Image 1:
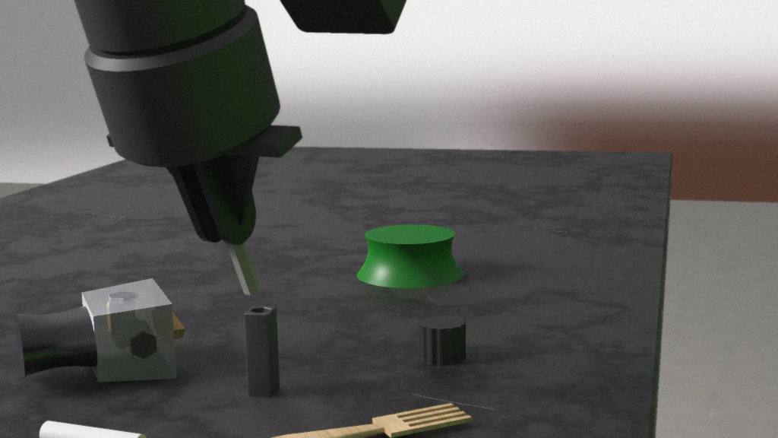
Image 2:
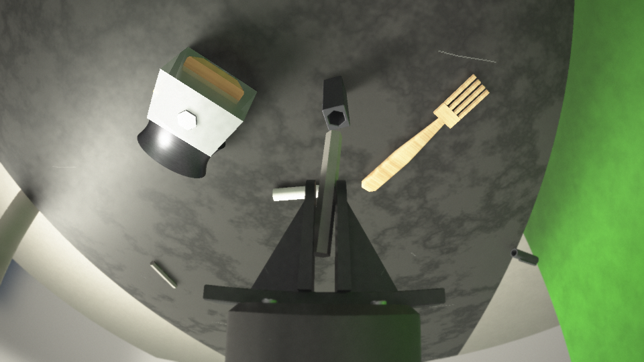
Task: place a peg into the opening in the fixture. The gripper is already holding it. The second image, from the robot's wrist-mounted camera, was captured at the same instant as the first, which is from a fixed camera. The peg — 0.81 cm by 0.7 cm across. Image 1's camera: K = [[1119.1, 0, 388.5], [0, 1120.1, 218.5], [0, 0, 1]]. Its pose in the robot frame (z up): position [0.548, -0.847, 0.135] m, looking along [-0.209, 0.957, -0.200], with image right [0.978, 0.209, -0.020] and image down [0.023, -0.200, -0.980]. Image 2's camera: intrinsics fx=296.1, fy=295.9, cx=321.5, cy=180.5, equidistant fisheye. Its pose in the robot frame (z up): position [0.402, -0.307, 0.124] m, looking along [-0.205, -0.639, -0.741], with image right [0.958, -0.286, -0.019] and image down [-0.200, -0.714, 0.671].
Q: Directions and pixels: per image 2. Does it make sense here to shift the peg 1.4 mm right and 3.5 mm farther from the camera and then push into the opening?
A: Not yet. That move goes the wrong way. Tilt the peg's rear end 6.4° right and 17.9° closer to the camera, pivoting on its tip. Move the peg 1.4 mm right and 3.5 mm closer to the camera. Then slide it straight in.

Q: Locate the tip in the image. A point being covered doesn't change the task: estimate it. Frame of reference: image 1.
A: (252, 290)

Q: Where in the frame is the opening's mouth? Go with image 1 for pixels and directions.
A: (260, 309)

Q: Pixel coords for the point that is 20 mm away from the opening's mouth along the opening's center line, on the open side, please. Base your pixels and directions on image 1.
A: (258, 267)

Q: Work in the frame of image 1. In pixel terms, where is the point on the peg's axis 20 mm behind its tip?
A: (239, 252)

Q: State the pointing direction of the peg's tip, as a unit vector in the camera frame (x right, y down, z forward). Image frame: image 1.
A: [0.25, 0.88, 0.41]

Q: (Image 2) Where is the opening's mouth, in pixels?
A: (336, 118)

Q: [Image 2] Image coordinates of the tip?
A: (334, 134)

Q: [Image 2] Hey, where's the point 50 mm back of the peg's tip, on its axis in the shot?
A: (322, 233)

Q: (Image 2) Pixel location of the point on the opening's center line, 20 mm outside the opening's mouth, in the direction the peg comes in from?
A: (337, 140)

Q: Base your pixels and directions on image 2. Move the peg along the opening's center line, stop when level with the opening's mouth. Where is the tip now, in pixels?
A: (333, 124)

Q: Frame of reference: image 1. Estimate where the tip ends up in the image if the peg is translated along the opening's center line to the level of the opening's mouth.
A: (253, 311)

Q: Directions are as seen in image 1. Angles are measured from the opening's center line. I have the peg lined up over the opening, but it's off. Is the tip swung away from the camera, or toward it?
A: Away from the camera.

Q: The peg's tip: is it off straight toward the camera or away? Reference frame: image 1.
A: Away, by 11.7°.
